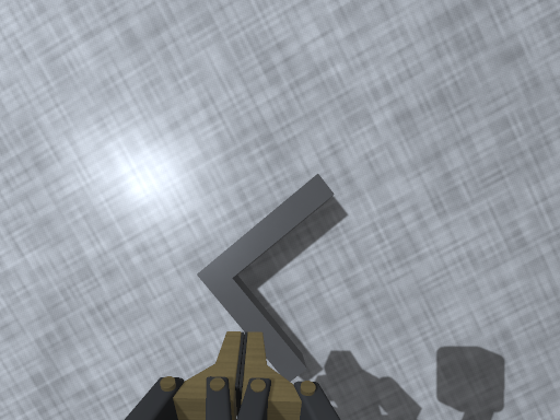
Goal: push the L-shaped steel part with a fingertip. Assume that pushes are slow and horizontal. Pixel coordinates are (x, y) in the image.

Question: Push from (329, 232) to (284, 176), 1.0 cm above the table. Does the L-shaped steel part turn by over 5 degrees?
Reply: Yes.
